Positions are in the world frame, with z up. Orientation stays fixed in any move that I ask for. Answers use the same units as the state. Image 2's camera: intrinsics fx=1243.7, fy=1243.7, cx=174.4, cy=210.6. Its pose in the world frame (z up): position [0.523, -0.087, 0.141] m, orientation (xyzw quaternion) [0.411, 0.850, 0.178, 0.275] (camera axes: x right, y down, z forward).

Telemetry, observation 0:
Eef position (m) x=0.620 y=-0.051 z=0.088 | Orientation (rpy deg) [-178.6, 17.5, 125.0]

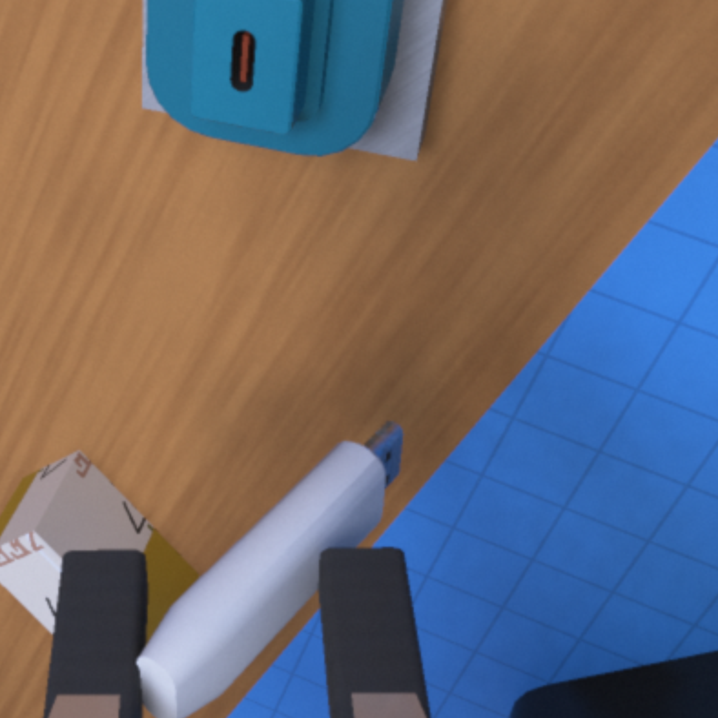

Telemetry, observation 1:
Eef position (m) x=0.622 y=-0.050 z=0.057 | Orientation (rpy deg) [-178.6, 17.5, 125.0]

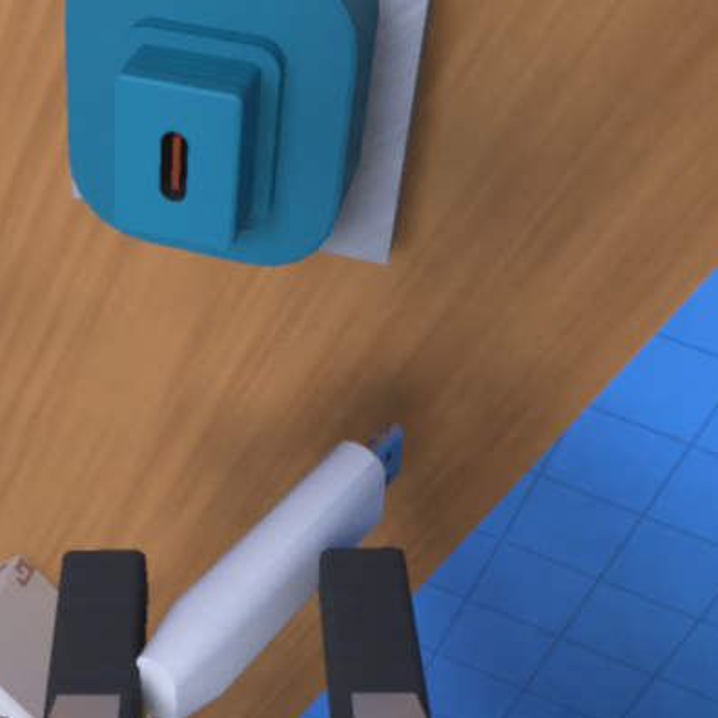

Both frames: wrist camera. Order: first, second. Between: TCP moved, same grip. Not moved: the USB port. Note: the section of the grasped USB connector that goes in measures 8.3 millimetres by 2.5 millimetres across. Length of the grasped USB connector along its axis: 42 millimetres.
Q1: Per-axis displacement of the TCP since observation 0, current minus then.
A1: x=0.002 y=0.001 z=-0.031
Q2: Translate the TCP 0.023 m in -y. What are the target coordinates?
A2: x=0.622 y=-0.073 z=0.057
